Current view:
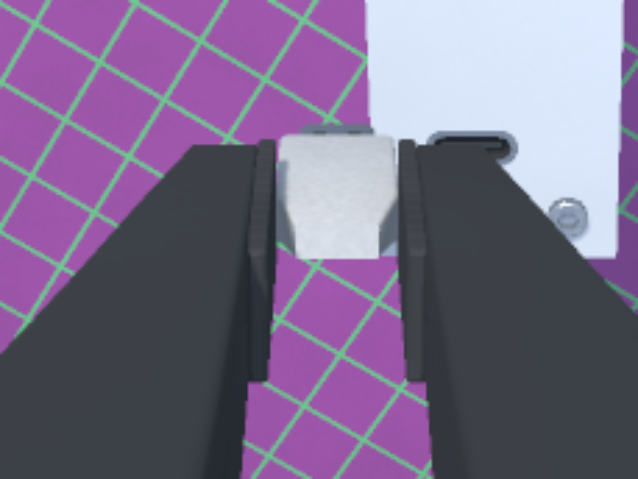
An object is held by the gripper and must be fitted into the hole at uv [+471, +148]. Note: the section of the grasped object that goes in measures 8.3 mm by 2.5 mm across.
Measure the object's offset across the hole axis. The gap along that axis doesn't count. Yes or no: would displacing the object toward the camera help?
No

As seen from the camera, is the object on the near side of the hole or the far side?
near

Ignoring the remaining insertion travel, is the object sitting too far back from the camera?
No.

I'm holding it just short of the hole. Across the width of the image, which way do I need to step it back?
To the right.

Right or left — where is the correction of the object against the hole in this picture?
Right

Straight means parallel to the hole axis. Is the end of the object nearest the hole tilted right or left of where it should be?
left

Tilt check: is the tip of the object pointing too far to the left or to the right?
left

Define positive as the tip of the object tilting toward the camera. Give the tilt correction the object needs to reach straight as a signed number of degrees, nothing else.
7

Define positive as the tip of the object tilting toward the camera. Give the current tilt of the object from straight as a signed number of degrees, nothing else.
-7

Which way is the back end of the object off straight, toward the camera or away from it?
Toward the camera, by 7°.
